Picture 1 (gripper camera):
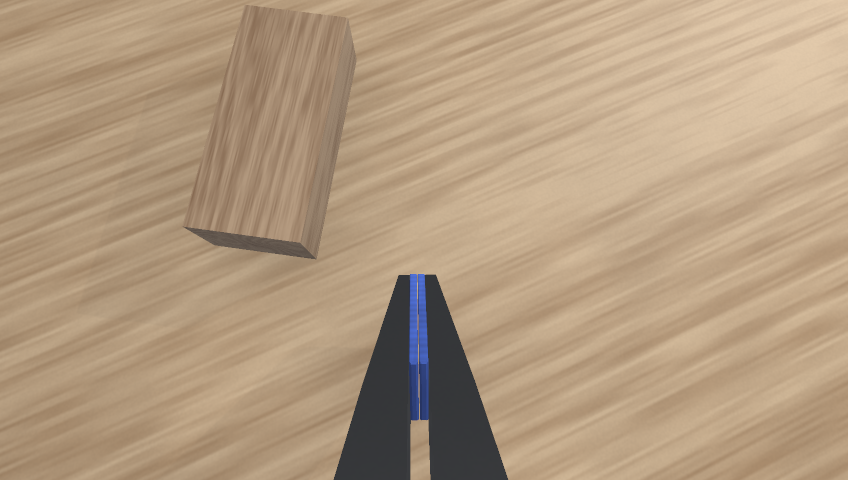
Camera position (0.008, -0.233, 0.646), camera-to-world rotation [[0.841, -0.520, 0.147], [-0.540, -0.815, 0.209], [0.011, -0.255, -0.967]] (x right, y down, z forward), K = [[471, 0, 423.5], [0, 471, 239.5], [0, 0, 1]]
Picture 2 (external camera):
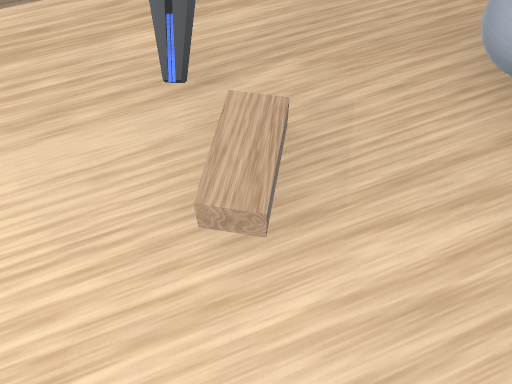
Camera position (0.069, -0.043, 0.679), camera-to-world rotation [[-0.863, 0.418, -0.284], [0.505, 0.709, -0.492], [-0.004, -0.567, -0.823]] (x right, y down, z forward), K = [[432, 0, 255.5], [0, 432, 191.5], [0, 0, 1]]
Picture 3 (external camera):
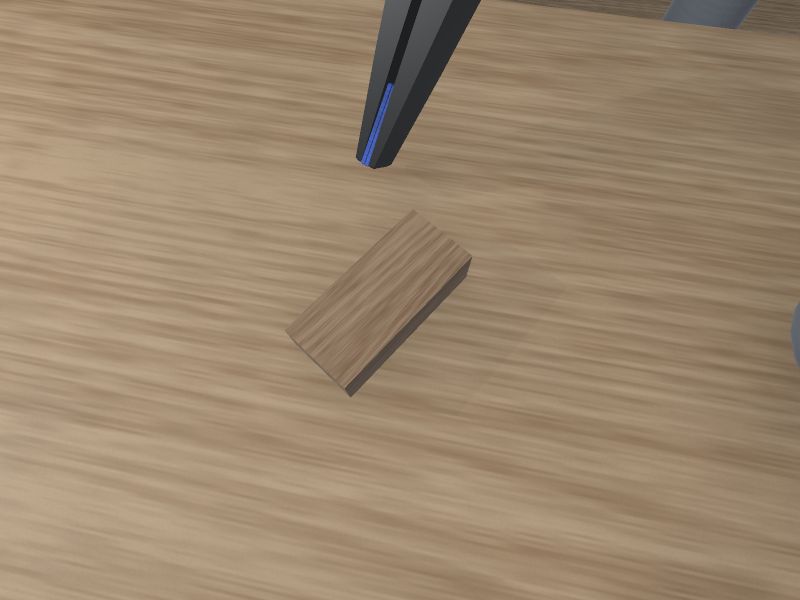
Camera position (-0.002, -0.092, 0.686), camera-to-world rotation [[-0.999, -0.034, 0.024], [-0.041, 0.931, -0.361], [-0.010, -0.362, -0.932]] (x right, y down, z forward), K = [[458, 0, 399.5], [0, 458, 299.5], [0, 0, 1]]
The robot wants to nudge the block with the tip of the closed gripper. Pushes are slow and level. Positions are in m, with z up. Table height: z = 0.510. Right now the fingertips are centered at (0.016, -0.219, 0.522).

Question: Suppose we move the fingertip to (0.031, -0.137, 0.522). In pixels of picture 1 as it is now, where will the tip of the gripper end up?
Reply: (313, 47)

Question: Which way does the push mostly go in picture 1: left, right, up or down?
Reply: up

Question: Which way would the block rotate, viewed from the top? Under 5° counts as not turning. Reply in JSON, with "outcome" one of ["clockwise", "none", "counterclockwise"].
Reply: {"outcome": "counterclockwise"}

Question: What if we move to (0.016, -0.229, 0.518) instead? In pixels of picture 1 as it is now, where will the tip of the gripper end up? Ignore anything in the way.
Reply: (436, 331)
